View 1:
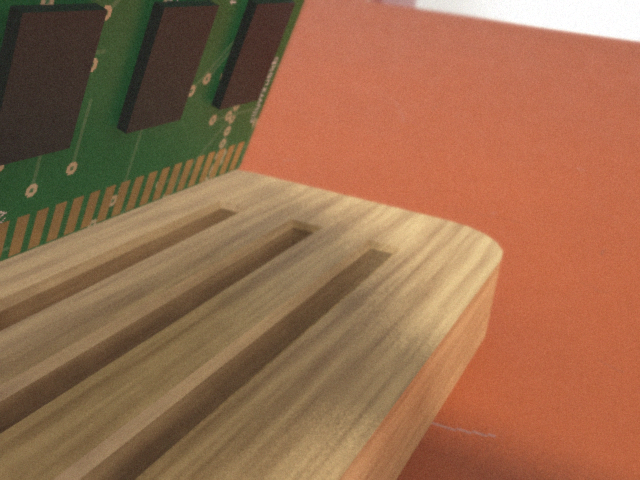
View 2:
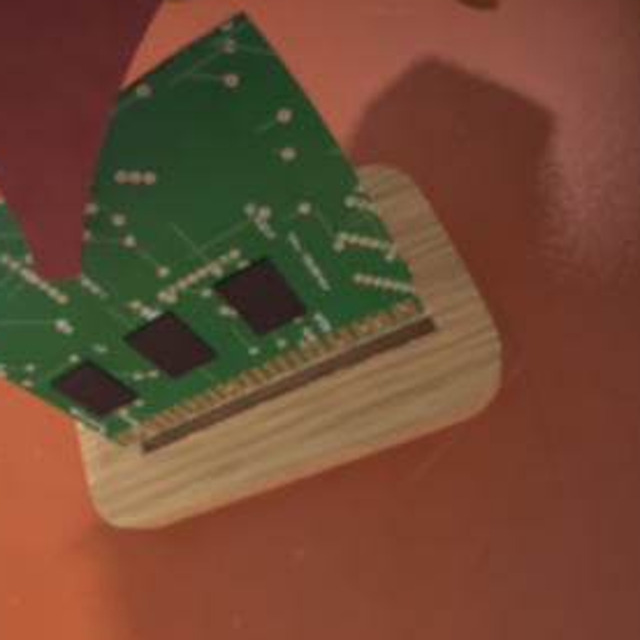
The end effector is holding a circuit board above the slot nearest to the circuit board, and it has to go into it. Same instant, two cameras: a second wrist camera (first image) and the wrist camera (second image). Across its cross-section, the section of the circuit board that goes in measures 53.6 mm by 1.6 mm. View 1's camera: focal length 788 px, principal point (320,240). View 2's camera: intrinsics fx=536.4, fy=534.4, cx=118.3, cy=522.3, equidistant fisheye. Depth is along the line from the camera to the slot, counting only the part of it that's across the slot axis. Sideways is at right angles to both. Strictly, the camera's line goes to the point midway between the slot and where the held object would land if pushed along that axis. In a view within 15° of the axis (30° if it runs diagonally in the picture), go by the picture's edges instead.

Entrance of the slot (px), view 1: (68,282)
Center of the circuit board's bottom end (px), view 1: (70,228)
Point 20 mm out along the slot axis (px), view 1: (66,47)
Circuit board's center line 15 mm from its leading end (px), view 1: (117,67)
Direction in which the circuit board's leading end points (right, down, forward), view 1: [-0.38, 0.81, 0.44]
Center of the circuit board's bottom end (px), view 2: (258,381)
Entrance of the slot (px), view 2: (273,388)
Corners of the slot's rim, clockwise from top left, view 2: (137,441), (430,313), (437,328), (141,455)
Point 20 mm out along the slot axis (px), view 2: (210,351)
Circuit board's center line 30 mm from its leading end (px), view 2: (125,256)
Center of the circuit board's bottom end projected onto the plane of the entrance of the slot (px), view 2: (271,389)
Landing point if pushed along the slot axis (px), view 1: (70,281)
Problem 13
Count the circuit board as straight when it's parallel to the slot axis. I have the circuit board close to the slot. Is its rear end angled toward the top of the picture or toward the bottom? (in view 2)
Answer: Top
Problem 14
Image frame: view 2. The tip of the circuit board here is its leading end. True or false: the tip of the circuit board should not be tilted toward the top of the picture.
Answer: False
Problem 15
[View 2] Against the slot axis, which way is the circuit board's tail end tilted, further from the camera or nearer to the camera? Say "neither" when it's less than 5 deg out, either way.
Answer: Further
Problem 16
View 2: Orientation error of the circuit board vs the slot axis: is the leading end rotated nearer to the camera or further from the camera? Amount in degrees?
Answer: Nearer, 14 deg
